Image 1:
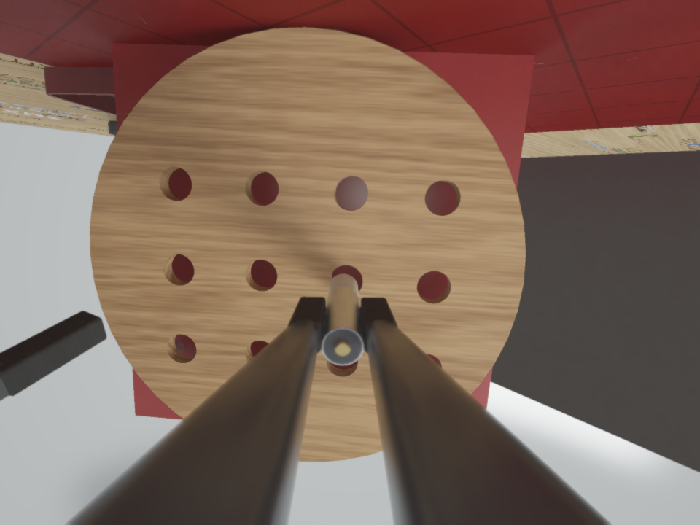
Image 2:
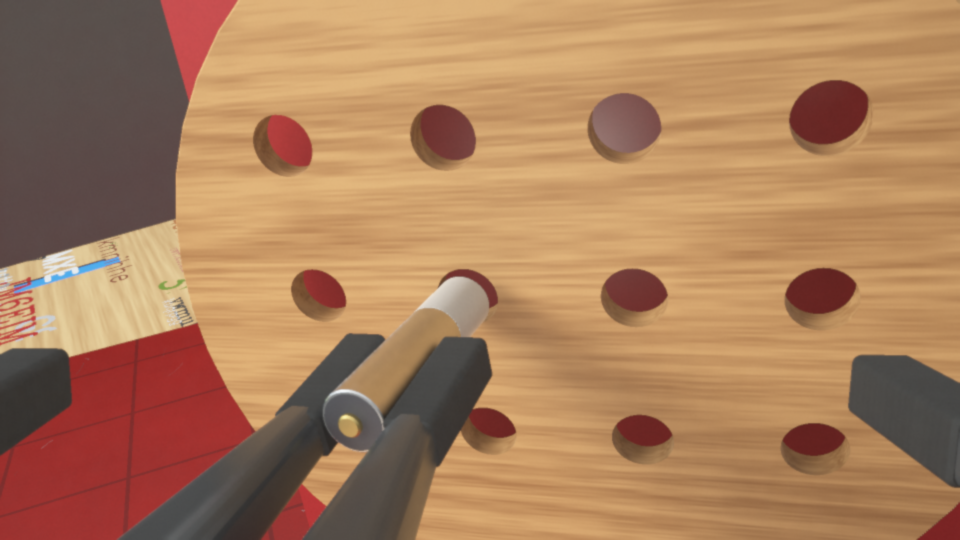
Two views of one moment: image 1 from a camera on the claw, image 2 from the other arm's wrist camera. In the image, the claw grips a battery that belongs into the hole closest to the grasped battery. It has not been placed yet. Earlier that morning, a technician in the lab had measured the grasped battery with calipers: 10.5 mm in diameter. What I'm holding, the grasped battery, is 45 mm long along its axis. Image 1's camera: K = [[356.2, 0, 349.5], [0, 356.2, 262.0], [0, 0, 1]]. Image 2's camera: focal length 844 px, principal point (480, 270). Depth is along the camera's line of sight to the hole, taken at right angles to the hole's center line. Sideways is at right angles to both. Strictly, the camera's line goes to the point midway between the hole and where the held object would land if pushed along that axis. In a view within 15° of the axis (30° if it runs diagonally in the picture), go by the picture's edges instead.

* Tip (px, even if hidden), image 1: (343, 287)
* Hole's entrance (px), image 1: (346, 281)
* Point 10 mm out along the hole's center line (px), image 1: (343, 288)
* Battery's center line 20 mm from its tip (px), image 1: (343, 308)
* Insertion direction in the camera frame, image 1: [0.07, -0.18, 0.98]
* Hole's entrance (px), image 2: (467, 297)
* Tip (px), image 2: (464, 301)
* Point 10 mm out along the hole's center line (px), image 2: (452, 322)
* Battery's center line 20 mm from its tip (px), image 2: (420, 348)
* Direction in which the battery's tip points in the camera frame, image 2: [0.35, -0.37, 0.86]
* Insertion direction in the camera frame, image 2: [0.26, -0.45, 0.86]
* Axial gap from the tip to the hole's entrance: 4 mm
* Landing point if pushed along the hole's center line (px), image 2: (469, 291)
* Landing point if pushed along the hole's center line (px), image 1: (344, 284)
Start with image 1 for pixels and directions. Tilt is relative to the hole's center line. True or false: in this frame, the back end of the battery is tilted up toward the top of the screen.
False
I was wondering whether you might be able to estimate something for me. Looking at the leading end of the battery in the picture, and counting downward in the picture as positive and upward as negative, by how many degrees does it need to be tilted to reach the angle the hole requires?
+5°
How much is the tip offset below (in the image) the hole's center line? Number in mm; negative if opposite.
1
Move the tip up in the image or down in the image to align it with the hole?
Up
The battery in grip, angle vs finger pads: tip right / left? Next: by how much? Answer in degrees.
0°
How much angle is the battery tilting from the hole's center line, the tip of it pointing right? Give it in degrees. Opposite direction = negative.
-5
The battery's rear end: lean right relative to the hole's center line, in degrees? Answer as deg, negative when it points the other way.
5
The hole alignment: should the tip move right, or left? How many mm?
1 mm right
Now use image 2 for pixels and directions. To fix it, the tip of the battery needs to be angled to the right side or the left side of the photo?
It needs to be angled to the left side.
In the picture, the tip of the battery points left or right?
right
